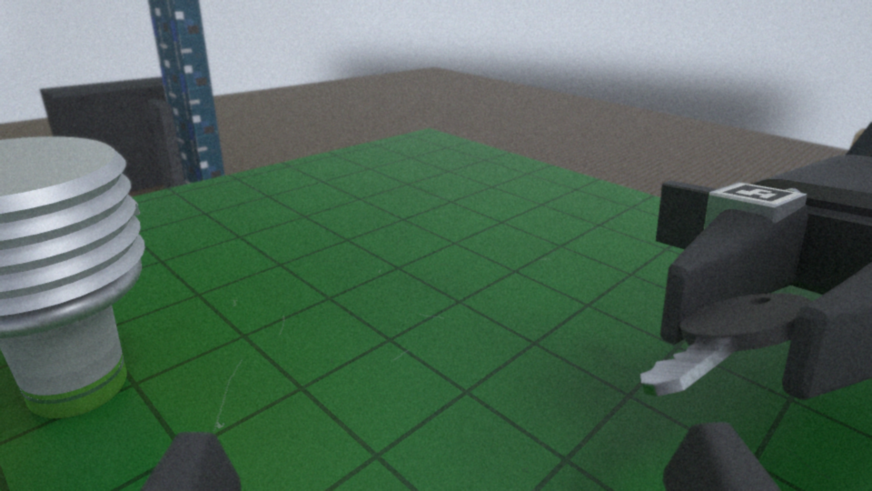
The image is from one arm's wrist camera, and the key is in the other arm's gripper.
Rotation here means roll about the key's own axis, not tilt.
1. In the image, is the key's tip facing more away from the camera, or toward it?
toward
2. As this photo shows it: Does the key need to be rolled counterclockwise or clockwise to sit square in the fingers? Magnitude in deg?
clockwise, 23 degrees
